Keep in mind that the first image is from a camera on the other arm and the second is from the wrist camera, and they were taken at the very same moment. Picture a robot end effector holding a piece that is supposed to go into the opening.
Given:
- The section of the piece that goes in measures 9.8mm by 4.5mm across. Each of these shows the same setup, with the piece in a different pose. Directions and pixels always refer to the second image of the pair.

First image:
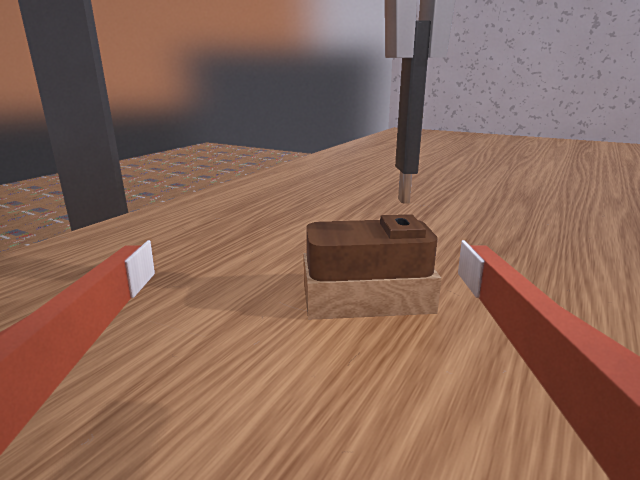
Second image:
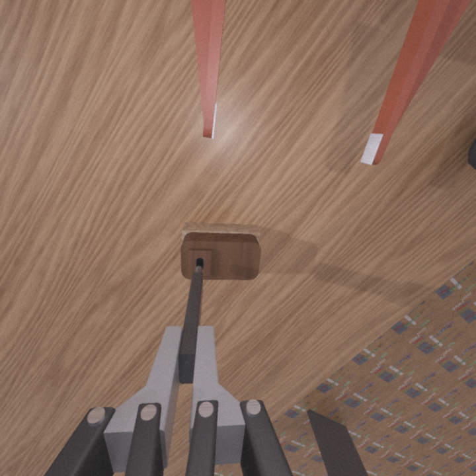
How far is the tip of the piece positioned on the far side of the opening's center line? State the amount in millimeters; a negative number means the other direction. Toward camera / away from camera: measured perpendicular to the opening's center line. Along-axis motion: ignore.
0.0
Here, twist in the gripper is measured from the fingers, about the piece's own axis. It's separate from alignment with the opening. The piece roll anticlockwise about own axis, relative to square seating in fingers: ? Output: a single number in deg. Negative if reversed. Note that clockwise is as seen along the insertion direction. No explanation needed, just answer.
0
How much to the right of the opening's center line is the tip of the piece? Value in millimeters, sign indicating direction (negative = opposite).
0.0
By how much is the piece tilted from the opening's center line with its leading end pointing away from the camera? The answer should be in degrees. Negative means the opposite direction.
0
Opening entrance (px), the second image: (199, 264)
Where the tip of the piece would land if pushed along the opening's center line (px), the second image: (199, 264)
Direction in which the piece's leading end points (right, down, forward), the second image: [-0.09, -0.39, 0.92]

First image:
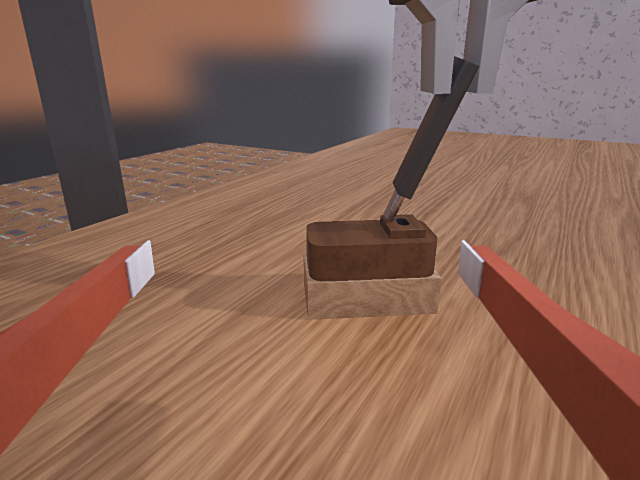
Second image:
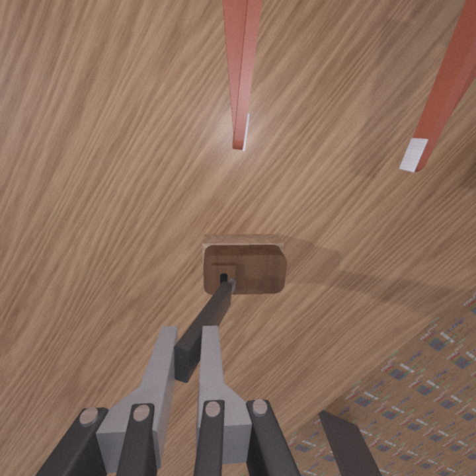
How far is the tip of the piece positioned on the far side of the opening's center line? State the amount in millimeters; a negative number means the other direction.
4.0
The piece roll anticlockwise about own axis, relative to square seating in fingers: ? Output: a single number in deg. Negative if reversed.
-1
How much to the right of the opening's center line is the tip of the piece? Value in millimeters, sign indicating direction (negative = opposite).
6.3
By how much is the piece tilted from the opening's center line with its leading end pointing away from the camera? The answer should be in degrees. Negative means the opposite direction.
10
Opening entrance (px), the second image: (223, 279)
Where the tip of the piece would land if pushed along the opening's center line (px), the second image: (232, 283)
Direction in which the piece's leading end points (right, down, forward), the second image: [0.25, -0.25, 0.94]

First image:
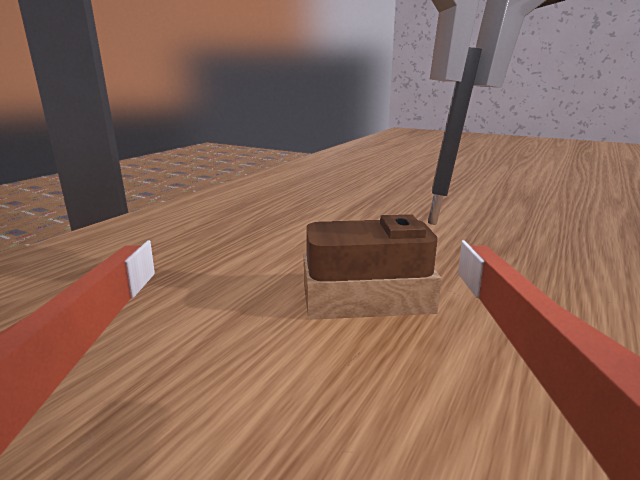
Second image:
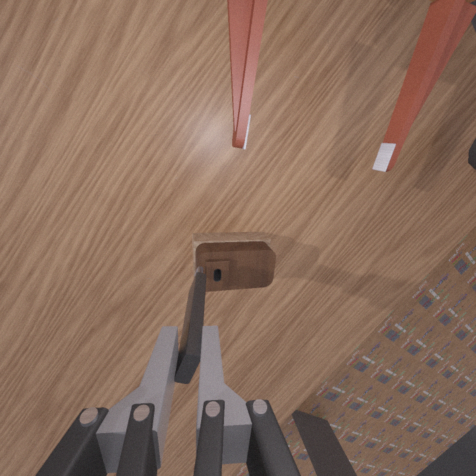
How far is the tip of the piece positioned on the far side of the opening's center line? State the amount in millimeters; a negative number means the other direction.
-7.5
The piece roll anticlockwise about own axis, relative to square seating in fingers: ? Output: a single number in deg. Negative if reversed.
-19
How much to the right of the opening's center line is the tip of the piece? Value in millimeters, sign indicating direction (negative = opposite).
-12.8
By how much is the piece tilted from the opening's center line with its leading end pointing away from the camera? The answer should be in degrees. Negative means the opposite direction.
0
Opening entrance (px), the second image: (217, 275)
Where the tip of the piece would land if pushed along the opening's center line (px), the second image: (198, 270)
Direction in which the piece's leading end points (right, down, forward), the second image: [-0.09, -0.39, 0.92]

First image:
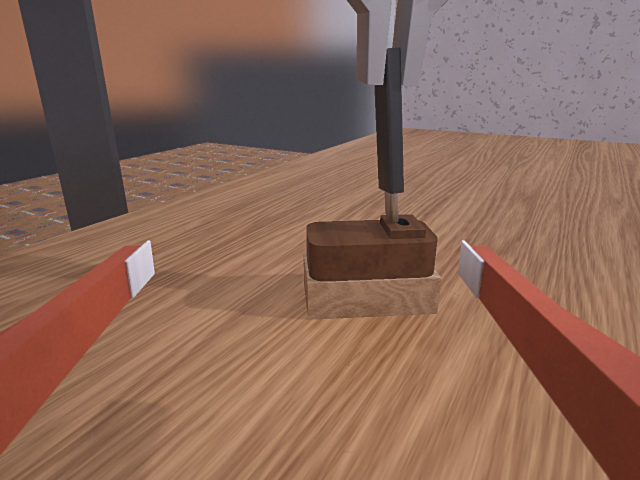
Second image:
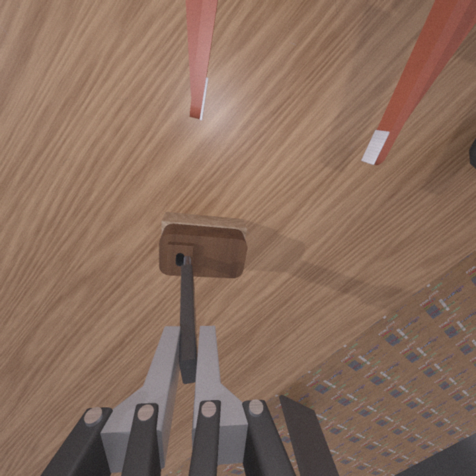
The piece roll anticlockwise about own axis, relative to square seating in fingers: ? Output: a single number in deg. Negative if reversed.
4
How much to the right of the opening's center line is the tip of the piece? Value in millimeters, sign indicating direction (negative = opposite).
5.4
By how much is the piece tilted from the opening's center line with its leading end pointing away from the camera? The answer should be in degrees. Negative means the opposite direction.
-4
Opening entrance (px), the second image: (180, 259)
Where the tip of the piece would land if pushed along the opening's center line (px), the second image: (187, 260)
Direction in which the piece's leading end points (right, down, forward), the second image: [-0.19, -0.52, 0.83]

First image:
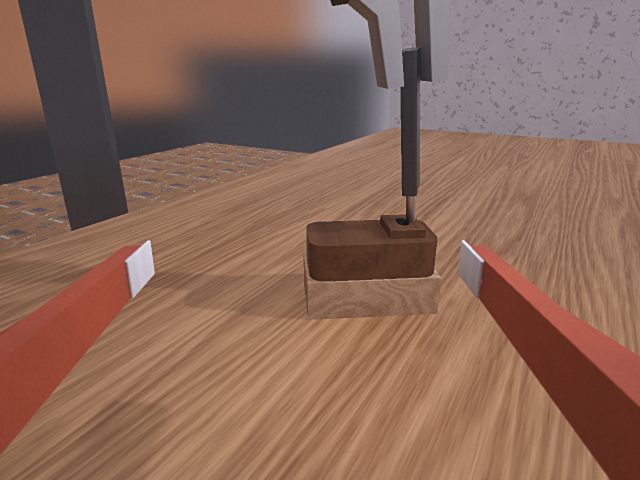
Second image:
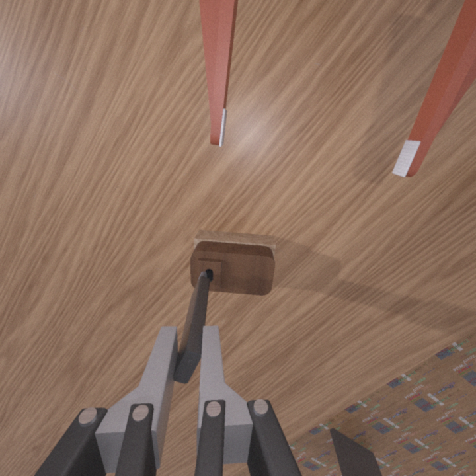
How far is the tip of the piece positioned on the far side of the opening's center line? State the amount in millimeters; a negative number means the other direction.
2.2
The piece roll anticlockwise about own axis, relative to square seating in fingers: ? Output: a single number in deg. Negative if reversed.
-22
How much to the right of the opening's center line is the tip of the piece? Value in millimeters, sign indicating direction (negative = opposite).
-4.4
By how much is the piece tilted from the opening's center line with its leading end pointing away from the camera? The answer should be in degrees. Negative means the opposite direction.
5
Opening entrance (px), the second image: (209, 275)
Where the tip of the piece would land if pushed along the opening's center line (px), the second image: (202, 276)
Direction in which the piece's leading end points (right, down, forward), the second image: [-0.06, -0.33, 0.94]

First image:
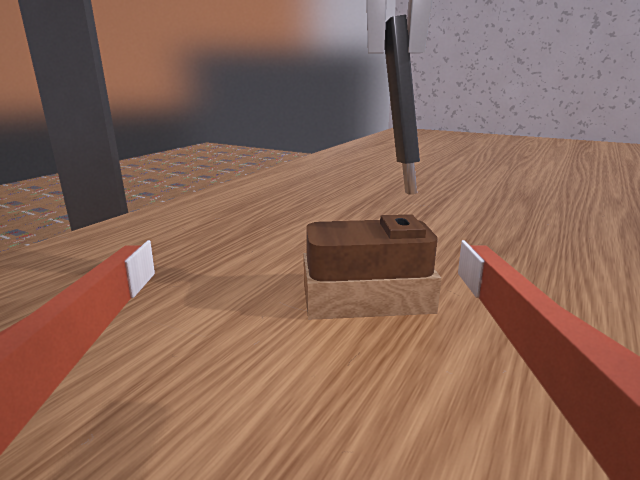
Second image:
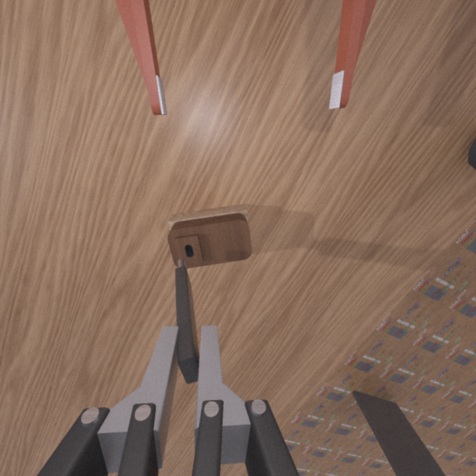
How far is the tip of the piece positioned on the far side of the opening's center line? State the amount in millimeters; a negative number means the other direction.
3.8
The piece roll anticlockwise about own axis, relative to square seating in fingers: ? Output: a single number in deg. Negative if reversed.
12
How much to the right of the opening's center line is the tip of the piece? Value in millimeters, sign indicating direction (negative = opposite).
-2.8
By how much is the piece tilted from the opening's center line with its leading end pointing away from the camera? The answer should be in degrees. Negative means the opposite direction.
-4
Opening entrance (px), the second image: (189, 251)
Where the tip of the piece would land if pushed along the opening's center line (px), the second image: (184, 254)
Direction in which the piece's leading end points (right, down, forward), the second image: [-0.24, -0.49, 0.84]
